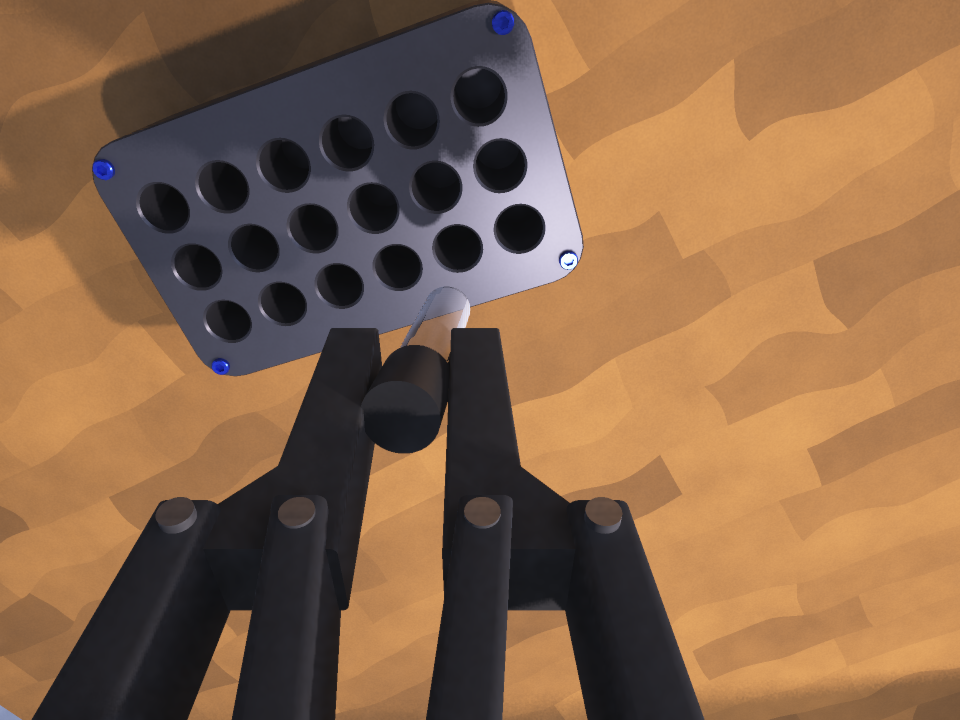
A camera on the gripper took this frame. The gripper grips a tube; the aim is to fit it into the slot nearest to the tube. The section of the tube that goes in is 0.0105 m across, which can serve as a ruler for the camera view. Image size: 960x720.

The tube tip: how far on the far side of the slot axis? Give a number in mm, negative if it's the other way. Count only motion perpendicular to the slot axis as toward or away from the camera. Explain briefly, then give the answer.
Leading end at [447, 307], slot at [457, 248]
Gap along the axis ≈ 36.7 mm
Pushed straight in, it lands at [452, 251]
Its miss has a component of 2.9 px away from the camera
Scale that way ≈ 3.45 px/mm
Offset = 2.9 / 3.45 = 0.8 mm
So: +0.8
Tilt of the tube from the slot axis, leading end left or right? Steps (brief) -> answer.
Leading end at [447, 307]
50 mm back along its center line: [405, 405]
If it were straight, that would be at [438, 436]
The difference has a component of 34.1 px left
At about 6.22 px/mm, that's 34.1 / 6.22 = 5.5 mm
Its tail end leans asin(5.5 / 50) = 6° that way, so its leading end points right
So: Right
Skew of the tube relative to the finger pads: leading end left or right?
Right
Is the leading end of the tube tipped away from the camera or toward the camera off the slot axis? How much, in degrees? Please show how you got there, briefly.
If it were straight, the tube would be seen about 25° from end-on
It's seen about 20° from end-on
Its tail end leans 25 - 20 = 5° toward the camera, so its leading end points away from the camera
So: 5° away
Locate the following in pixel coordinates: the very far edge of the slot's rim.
[456, 270]
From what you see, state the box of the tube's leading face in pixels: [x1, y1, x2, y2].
[427, 287, 468, 326]
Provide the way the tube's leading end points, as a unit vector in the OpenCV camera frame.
[0.10, -0.39, 0.92]
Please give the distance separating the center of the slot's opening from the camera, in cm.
18.7 cm
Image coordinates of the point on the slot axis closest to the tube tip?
[454, 304]
